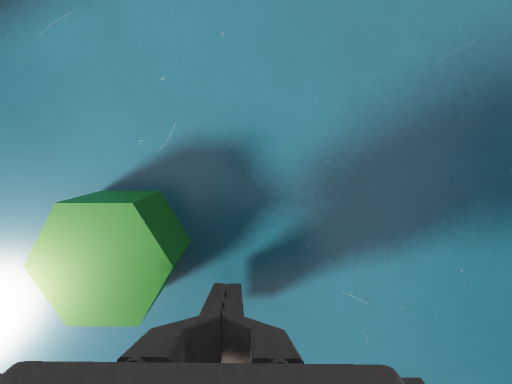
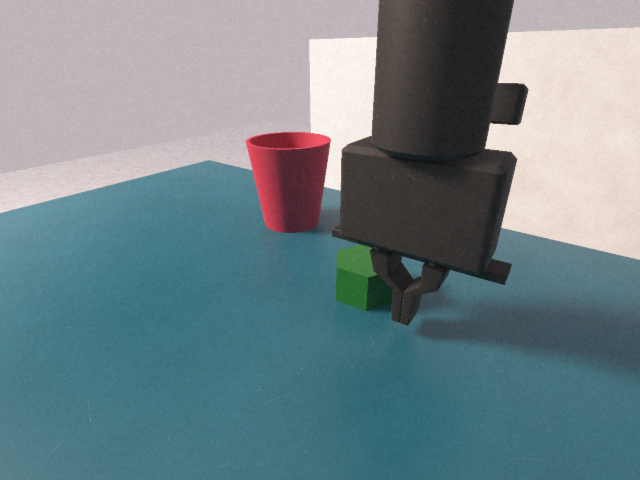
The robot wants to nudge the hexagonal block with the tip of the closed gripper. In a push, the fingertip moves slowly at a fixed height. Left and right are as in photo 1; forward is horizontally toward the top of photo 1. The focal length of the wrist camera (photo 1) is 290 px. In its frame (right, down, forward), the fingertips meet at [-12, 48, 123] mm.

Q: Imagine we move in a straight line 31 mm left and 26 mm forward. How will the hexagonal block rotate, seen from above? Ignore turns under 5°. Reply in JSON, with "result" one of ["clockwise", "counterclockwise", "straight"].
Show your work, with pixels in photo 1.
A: The push goes from [227, 304] to [150, 246].
In photo 1, it goes mostly left.
The center of mass is at [118, 251]. Projected to the push's height, it's at [122, 248].
The push's line passes above the center of mass.
Pushing left, above the center of mass, turns it counterclockwise.
Answer: {"result": "counterclockwise"}

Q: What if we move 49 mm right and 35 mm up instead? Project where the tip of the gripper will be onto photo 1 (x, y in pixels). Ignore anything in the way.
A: [374, 362]
